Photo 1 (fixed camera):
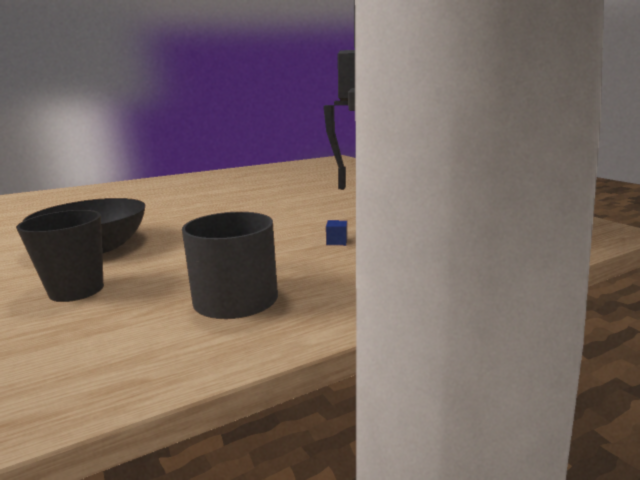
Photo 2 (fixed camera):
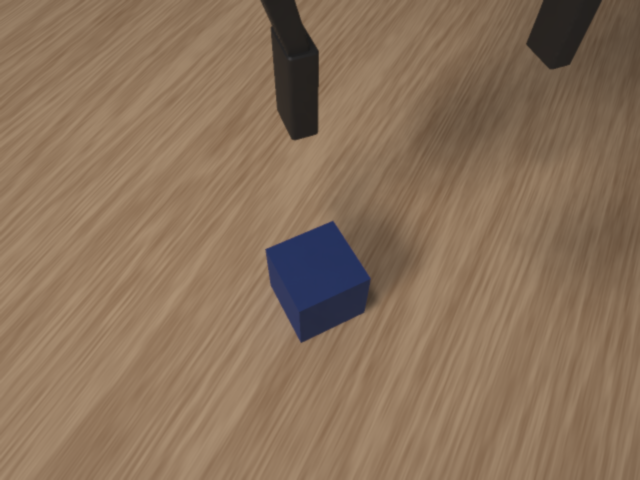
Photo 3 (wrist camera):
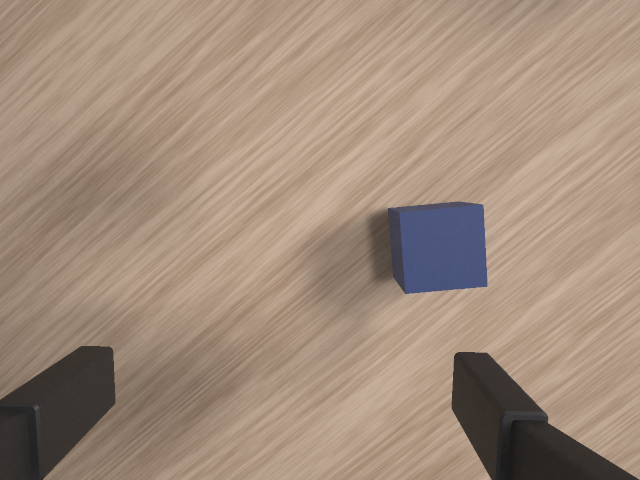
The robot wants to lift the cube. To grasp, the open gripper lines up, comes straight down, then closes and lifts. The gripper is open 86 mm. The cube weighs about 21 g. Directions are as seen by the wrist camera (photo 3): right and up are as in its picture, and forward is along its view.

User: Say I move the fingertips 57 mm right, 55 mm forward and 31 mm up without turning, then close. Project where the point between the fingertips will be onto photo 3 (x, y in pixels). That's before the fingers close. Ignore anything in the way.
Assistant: (446, 252)

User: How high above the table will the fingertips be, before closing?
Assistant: 13 mm

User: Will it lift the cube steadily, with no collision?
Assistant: Yes.

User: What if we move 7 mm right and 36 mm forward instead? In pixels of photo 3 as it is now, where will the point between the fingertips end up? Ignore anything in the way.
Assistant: (313, 345)

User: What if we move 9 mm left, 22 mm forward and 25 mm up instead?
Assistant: (258, 273)
